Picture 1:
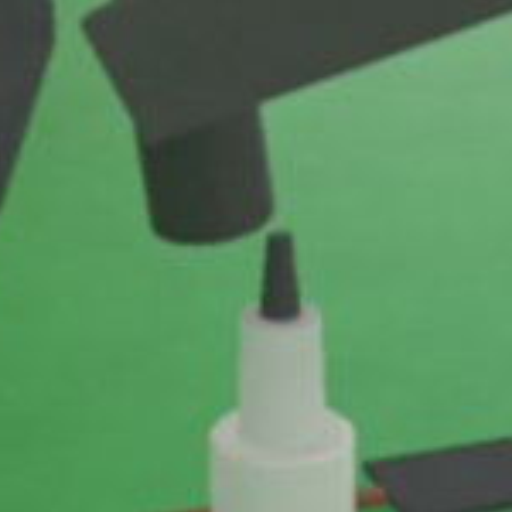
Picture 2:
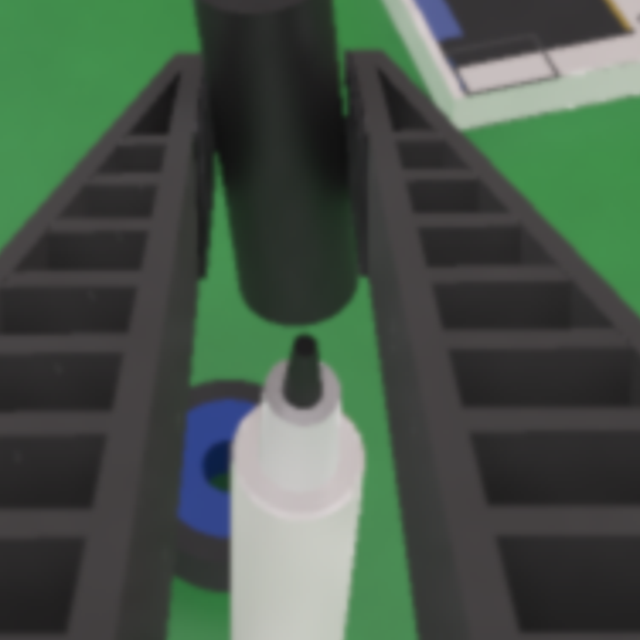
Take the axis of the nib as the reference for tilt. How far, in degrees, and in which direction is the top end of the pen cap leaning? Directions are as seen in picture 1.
7° to the left
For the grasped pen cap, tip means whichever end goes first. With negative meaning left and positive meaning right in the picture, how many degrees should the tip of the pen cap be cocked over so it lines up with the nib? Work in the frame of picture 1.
-7°
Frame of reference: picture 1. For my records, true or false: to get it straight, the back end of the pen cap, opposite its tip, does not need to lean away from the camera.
False
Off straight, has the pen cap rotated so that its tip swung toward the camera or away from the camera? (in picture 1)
Away from the camera
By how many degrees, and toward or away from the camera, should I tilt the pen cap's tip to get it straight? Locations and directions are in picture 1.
6 degrees, toward the camera.
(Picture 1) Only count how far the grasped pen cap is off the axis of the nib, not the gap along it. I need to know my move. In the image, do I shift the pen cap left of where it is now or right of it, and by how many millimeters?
Right of it, 7.9 mm
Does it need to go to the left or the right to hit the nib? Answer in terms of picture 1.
right
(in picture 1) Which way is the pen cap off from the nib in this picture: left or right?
left
